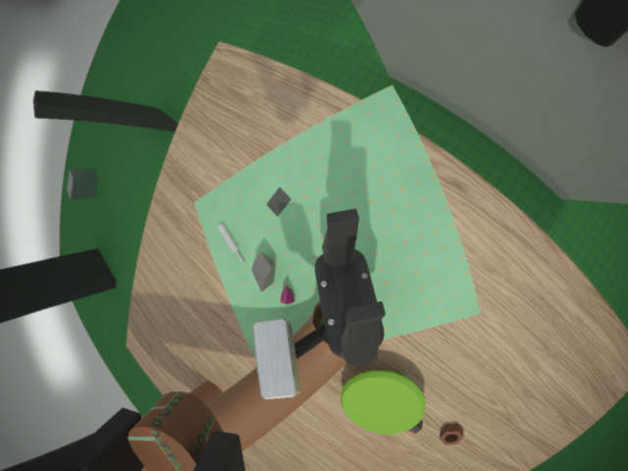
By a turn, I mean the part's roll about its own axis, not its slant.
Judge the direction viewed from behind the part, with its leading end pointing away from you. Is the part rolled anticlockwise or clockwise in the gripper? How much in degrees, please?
Anticlockwise, 20°
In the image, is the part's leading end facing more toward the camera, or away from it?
Away
